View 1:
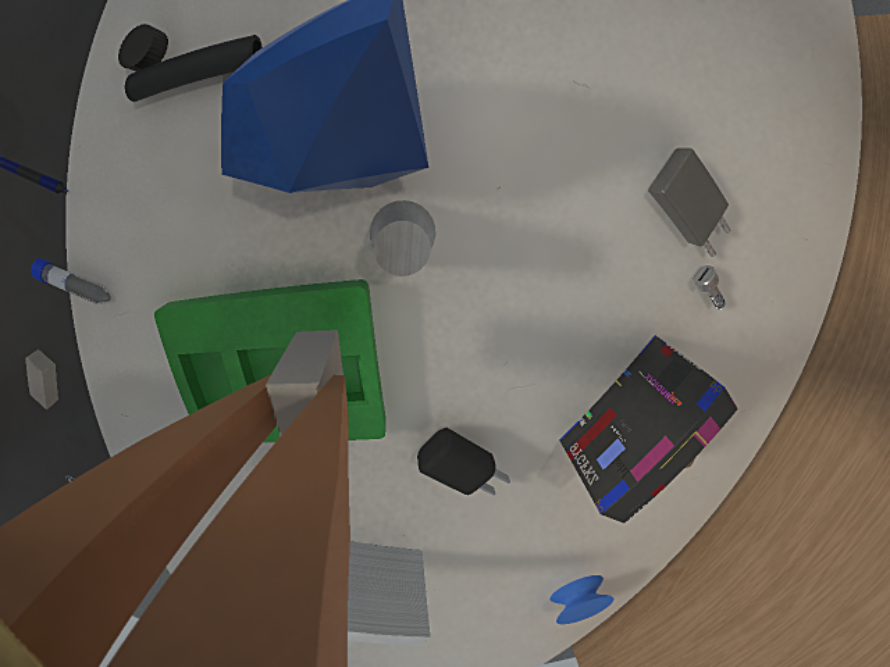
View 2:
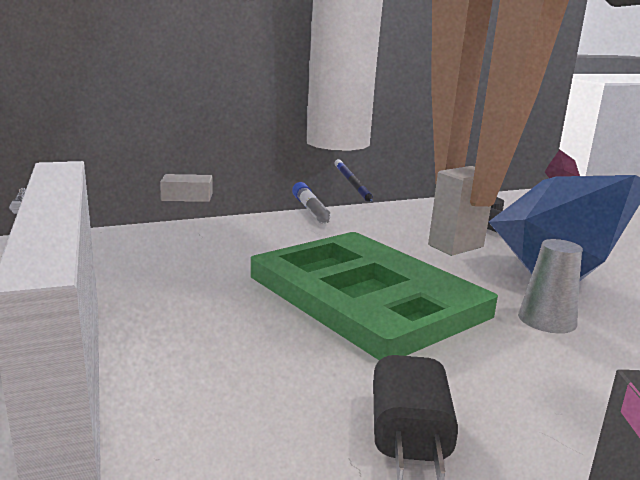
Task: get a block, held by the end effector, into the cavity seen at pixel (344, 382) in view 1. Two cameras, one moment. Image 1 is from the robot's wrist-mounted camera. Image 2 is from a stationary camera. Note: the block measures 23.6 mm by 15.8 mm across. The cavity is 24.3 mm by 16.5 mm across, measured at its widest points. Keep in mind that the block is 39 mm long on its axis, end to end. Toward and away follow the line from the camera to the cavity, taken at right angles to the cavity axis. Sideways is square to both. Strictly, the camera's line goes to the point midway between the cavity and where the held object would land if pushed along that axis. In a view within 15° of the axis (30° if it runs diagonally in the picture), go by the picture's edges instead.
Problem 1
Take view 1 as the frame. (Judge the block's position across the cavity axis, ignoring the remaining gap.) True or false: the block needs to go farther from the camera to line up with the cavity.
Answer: True
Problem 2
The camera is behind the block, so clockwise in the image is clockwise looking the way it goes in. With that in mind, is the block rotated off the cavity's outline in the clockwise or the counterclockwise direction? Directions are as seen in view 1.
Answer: It's rotated off in the clockwise direction.
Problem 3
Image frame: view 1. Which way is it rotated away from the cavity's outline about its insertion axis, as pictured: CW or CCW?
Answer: CW
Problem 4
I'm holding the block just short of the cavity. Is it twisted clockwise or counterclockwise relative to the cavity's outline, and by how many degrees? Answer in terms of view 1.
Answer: Clockwise, 2 degrees.
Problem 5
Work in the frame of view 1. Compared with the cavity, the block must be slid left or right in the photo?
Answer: Right
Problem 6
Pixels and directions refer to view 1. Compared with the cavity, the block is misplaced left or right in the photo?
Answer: Left
